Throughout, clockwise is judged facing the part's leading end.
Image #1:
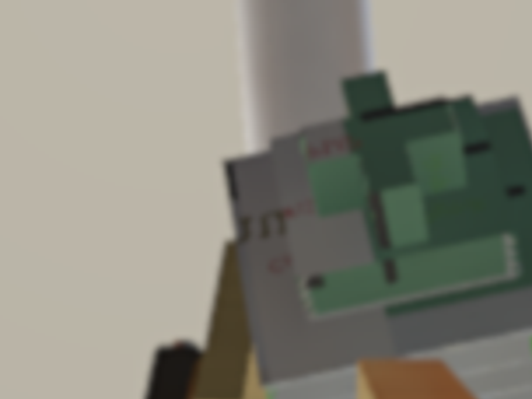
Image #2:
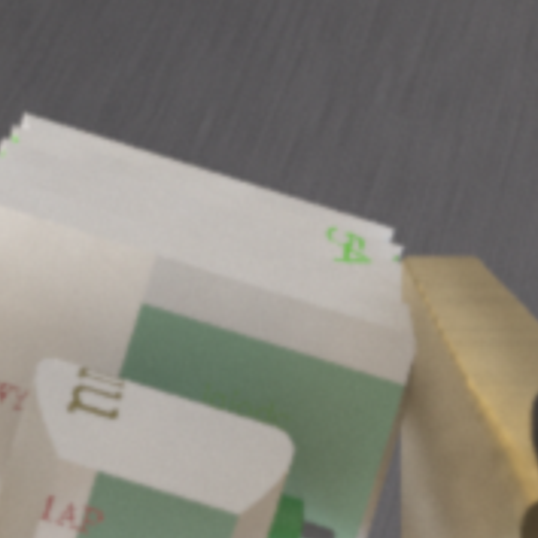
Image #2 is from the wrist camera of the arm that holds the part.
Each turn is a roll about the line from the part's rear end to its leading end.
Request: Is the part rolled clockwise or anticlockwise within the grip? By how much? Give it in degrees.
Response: 17° anticlockwise
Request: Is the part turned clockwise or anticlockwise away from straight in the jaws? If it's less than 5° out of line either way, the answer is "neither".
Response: anticlockwise
